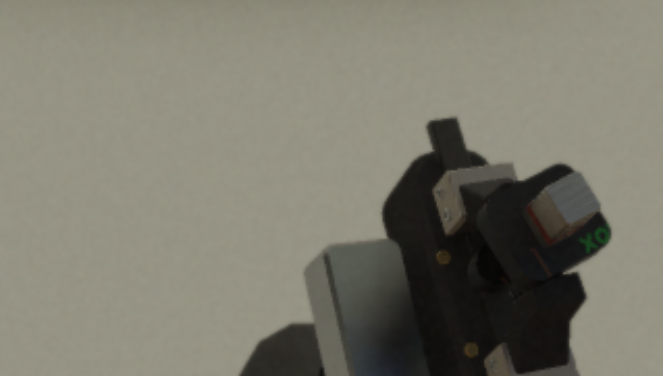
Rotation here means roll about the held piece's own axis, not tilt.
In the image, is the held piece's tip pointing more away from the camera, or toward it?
toward
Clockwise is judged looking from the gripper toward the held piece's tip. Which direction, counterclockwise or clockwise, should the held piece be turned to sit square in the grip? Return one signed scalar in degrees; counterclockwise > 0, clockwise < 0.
17
